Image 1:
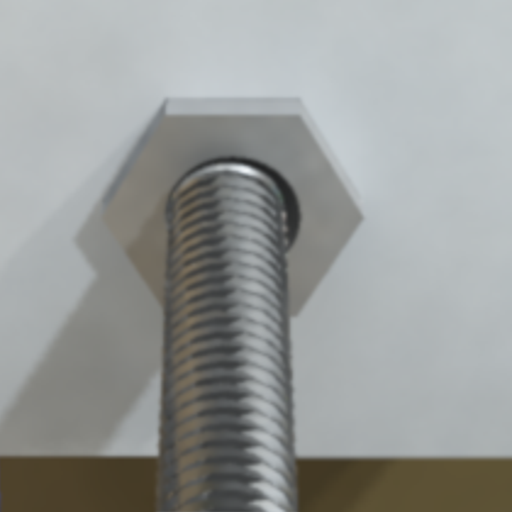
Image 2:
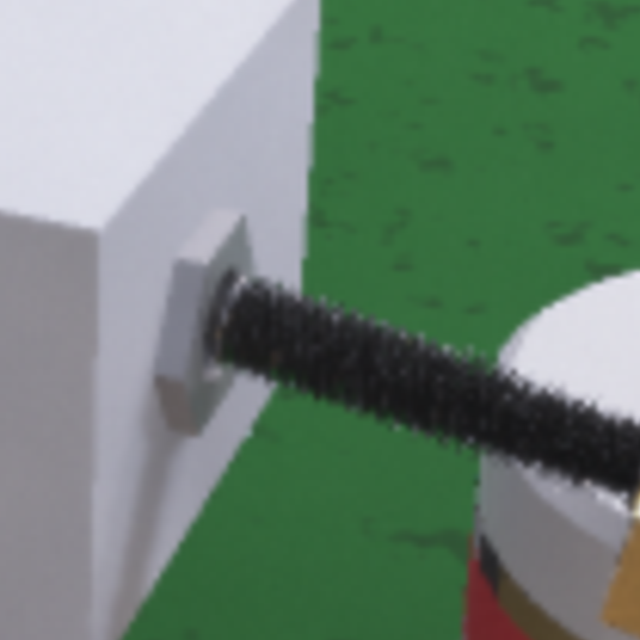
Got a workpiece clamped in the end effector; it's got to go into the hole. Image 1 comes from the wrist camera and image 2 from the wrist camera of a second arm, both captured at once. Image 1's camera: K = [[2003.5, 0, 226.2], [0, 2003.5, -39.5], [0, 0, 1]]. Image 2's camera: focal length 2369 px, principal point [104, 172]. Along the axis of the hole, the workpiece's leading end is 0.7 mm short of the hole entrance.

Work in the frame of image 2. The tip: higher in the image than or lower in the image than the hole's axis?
Higher
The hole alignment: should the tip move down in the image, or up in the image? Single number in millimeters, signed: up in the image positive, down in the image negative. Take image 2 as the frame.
-1
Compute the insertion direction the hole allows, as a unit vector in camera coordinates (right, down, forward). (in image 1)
[0.00, -0.36, 0.93]
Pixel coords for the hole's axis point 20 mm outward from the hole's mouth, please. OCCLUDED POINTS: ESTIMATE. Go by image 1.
[232, 382]
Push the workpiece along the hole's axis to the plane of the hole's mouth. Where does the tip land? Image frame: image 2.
[220, 315]
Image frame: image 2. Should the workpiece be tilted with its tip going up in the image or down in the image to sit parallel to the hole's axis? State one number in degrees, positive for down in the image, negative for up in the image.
8
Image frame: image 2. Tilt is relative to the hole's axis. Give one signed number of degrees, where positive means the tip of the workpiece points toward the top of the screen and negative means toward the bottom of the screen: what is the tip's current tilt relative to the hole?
8
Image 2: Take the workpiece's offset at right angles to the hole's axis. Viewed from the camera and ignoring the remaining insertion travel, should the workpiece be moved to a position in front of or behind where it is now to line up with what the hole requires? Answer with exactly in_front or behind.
behind
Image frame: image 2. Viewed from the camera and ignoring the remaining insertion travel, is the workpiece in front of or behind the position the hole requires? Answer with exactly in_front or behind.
in_front
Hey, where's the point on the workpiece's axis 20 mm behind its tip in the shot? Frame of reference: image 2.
[475, 404]
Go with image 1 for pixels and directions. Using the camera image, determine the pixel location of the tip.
[226, 207]
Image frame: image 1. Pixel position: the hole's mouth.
[232, 217]
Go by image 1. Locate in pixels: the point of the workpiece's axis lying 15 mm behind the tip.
[226, 359]
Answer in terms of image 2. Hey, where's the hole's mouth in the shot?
[221, 325]
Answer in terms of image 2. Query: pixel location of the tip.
[229, 317]
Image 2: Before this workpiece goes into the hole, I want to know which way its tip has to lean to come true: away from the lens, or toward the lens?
Away from the lens
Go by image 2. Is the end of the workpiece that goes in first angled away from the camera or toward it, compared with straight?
toward
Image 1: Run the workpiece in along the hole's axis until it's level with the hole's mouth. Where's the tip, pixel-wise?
[226, 202]
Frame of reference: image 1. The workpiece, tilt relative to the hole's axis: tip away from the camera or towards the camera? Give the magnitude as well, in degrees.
9 deg towards
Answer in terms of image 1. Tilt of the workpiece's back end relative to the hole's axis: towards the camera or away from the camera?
Away
